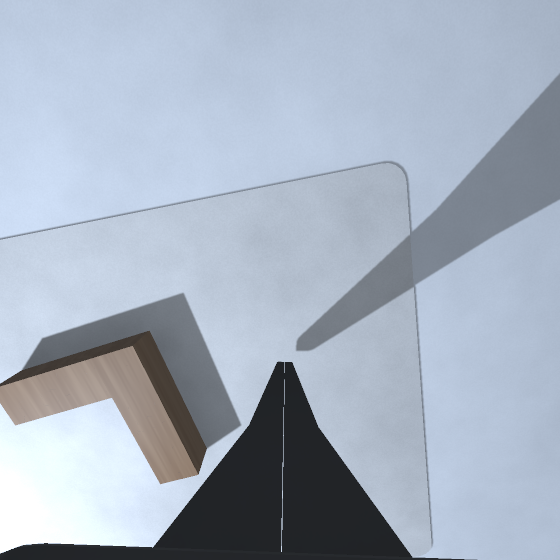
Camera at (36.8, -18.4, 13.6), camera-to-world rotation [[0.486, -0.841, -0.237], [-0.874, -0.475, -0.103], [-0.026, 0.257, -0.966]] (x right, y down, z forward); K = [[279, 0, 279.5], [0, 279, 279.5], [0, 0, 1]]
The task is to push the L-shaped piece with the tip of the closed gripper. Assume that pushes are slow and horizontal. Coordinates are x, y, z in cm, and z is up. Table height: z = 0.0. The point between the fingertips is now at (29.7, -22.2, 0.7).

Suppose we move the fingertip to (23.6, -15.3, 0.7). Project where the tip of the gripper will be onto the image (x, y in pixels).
(118, 395)

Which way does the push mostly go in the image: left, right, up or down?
left

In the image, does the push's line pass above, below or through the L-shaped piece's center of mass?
Through it

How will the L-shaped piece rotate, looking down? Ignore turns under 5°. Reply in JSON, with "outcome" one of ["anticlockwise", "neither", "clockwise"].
{"outcome": "neither"}
